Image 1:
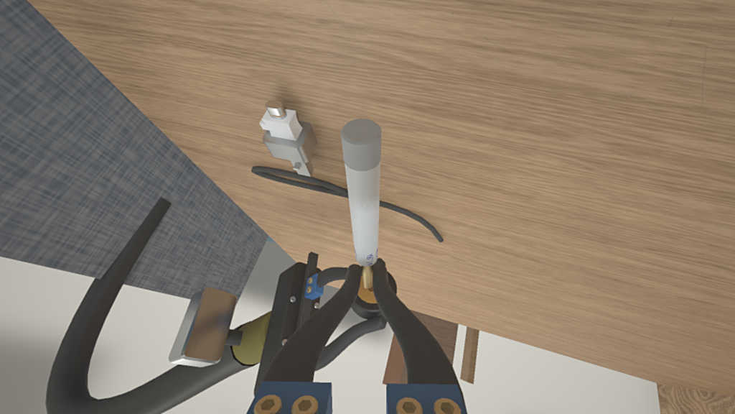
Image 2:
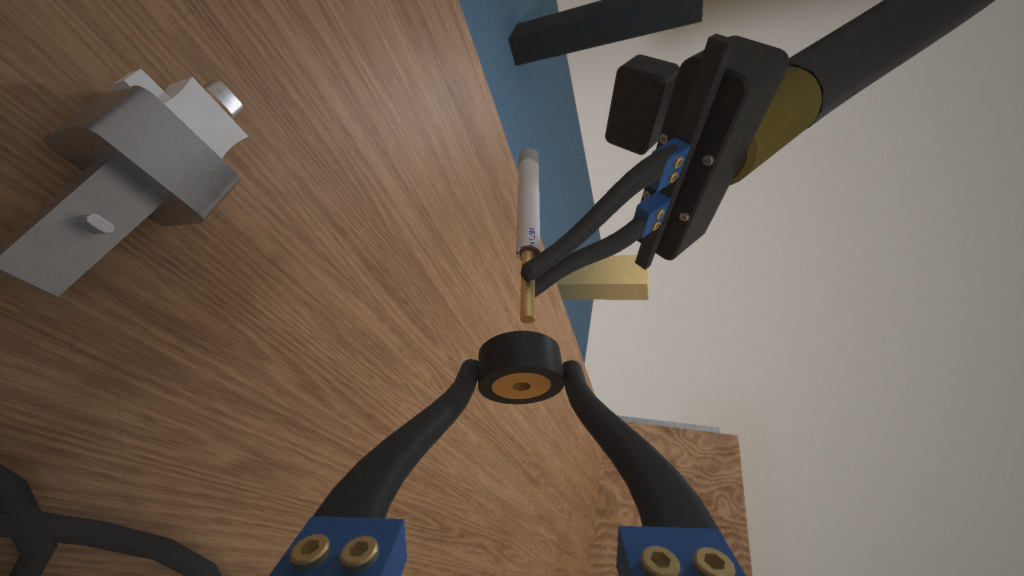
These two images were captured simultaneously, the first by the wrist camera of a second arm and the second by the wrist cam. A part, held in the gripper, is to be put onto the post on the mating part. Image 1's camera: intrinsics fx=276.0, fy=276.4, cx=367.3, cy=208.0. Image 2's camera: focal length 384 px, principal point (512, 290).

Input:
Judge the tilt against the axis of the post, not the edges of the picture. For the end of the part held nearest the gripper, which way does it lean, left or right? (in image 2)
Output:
right

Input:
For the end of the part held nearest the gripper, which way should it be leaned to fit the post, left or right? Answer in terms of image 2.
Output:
left

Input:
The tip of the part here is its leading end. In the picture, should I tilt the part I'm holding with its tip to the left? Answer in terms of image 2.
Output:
No

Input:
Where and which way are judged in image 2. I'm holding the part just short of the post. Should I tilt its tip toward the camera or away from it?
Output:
Toward the camera.

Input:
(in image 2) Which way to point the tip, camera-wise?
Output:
Toward the camera.

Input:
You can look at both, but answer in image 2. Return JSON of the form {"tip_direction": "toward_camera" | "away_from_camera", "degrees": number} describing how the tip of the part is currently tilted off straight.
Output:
{"tip_direction": "away_from_camera", "degrees": 2}

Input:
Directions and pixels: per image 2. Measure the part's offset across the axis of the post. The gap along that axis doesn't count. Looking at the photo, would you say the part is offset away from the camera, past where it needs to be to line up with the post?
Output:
Yes

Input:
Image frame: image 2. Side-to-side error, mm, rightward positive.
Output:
-3 mm

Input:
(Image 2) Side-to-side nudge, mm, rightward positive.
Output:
3 mm
